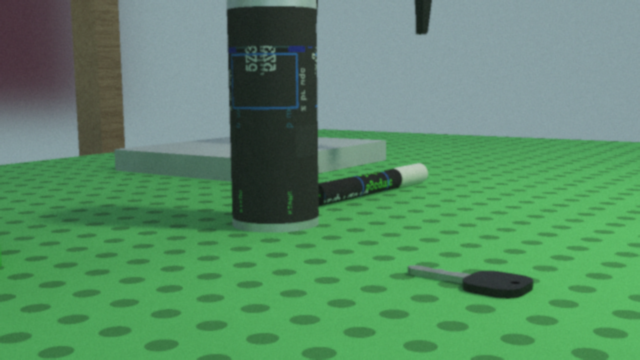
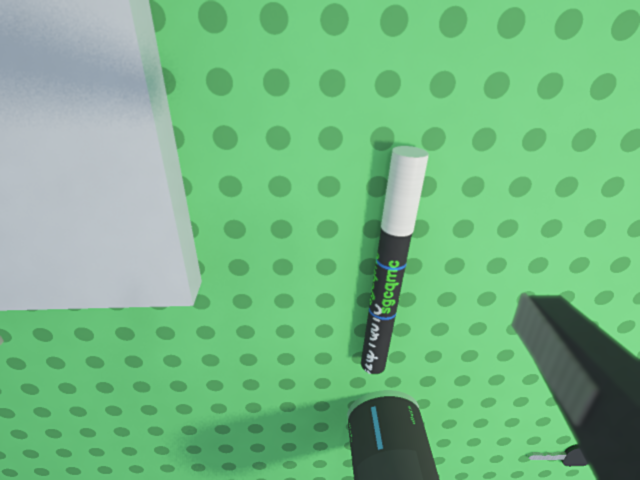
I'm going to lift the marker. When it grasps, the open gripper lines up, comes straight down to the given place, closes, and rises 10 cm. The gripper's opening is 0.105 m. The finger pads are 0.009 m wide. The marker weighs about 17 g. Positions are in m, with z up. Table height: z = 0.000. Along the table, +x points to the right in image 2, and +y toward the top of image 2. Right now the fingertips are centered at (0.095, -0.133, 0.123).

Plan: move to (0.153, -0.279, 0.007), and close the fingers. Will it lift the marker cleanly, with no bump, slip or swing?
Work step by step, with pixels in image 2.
Open fingertips: (302, 366) and (465, 360)
Their height above the table: 0.007 m
Way in: clear.
The fingers overlap it by 0.009 m from their tips.
Width at the pads: 0.015 m
Once gripped, the pads press on it head-on.
Weight: about 17 g
Center of mass: (388, 275), 0.069 m horizontally from the middle of where it's gripped
The pads can hold that.
Answer: Yes.
